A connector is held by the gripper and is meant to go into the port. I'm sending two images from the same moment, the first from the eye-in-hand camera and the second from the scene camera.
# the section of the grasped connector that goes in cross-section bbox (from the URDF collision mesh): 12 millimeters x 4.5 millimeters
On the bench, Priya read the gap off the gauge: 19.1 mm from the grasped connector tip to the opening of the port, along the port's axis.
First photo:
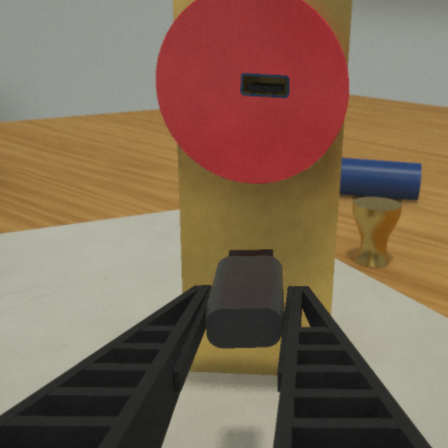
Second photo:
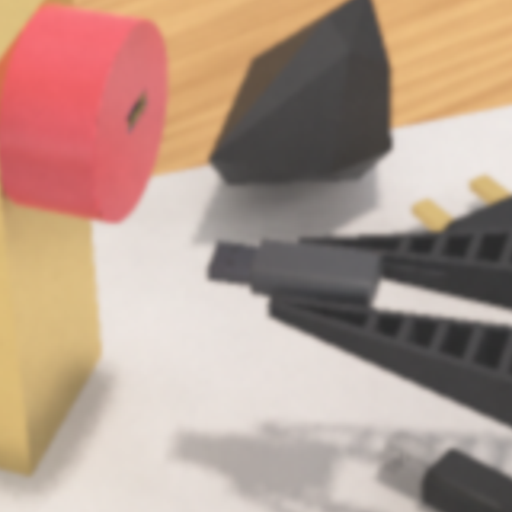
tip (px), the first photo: (251, 257)
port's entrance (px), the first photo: (264, 85)
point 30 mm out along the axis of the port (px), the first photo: (253, 97)
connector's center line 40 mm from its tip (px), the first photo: (244, 321)
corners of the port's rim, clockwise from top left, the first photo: (242, 75), (287, 77), (286, 95), (242, 93)
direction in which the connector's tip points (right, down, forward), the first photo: [-0.08, -0.33, 0.94]
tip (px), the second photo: (212, 260)
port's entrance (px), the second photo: (136, 111)
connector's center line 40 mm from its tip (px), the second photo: (363, 281)
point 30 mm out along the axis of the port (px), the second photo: (248, 130)
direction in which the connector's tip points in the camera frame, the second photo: [-0.90, -0.09, 0.42]
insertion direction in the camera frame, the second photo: [-0.88, -0.15, 0.46]
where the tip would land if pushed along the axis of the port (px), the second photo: (144, 246)
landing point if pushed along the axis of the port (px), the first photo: (258, 234)
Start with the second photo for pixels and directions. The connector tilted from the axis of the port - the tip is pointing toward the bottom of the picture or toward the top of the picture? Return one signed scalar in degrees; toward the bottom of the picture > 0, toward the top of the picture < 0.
+4
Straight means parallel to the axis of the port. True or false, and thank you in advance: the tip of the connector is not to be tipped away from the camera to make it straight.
False
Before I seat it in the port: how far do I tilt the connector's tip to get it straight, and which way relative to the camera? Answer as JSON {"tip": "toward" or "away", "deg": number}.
{"tip": "away", "deg": 2}
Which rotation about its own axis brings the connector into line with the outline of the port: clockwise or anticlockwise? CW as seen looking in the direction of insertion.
clockwise
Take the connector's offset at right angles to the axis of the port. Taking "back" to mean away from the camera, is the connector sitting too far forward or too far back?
too far back
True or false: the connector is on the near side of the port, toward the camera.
False
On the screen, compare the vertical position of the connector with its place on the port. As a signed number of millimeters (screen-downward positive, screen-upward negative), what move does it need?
-35.0 mm
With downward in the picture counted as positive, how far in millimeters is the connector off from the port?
+35.0 mm
